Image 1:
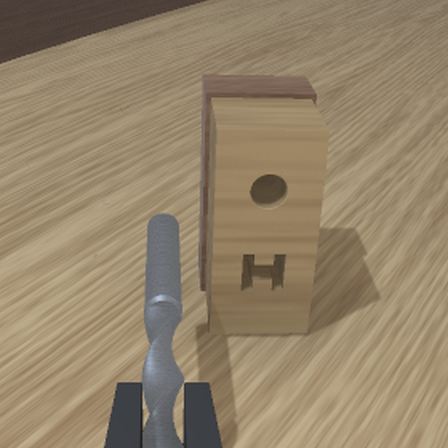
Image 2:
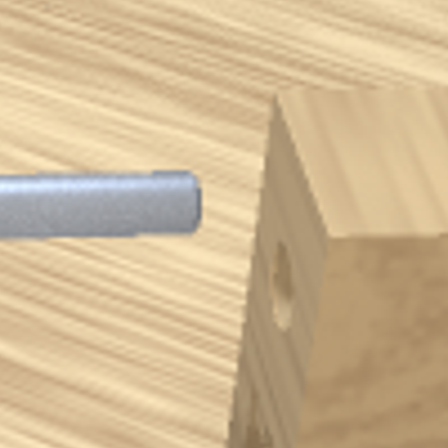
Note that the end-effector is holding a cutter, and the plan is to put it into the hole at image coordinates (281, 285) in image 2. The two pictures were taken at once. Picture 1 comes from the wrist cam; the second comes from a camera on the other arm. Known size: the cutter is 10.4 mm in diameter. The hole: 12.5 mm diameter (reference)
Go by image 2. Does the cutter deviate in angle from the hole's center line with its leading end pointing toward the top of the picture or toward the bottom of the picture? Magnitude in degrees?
0°
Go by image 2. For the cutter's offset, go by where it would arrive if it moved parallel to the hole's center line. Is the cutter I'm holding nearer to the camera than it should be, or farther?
It's farther than it should be.
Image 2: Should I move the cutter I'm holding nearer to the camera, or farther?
I should move it nearer.
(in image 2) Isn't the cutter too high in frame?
Yes
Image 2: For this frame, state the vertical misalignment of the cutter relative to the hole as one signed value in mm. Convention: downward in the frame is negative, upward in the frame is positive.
+13.0 mm
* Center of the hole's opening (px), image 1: (269, 192)
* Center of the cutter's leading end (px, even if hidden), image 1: (163, 225)
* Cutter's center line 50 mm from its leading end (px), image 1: (163, 312)
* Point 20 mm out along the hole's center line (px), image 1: (277, 219)
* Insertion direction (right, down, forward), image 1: [0.00, -0.47, 0.88]
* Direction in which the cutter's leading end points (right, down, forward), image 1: [0.00, -0.47, 0.88]
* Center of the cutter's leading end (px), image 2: (196, 202)
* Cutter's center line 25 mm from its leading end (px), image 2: (42, 206)
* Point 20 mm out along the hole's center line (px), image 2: (146, 289)
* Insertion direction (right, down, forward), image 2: [0.99, -0.02, 0.16]
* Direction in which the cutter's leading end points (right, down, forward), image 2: [0.99, -0.02, 0.16]
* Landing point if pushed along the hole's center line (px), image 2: (230, 201)
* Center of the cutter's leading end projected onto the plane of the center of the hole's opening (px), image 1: (163, 217)
